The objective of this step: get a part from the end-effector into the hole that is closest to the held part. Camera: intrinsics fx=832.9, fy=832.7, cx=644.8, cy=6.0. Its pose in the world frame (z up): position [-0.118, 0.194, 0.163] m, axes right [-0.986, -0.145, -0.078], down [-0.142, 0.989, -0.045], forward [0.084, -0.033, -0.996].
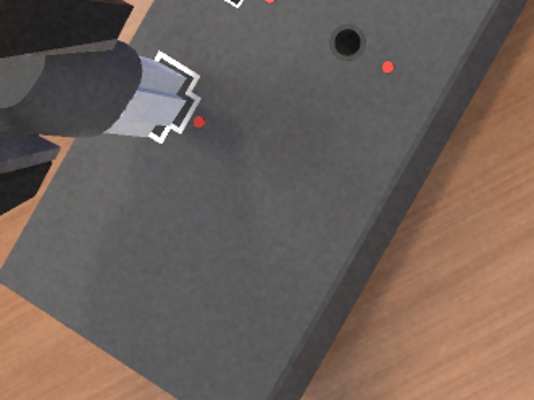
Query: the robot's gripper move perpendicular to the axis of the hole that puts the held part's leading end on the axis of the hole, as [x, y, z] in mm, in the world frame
[2.2, 0.5, 0.0]
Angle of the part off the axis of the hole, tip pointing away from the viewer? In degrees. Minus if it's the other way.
6
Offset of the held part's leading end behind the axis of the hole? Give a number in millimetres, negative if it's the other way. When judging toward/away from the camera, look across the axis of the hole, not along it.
-2.2
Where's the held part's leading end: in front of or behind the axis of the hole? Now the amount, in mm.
in front, 2.2 mm
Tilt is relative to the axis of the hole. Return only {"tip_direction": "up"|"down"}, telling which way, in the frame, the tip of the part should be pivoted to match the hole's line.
{"tip_direction": "up"}
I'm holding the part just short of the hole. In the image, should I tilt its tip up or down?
Up
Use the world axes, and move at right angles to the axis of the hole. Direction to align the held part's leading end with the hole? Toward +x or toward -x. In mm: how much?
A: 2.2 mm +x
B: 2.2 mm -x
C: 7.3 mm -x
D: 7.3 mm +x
A
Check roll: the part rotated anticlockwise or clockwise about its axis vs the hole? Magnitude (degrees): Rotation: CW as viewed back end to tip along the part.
anticlockwise, 2 degrees
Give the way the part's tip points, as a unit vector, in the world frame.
[0.07, 0.18, -0.98]
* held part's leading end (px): (152, 98)
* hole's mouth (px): (160, 97)
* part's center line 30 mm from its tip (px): (30, 75)
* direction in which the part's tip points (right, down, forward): [-0.02, 0.21, 0.98]
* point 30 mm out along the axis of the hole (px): (23, 110)
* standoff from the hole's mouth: 5.4 mm
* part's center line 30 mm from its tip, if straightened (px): (6, 112)
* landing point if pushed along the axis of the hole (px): (172, 96)
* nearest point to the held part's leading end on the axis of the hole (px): (139, 99)
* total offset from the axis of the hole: 2.3 mm
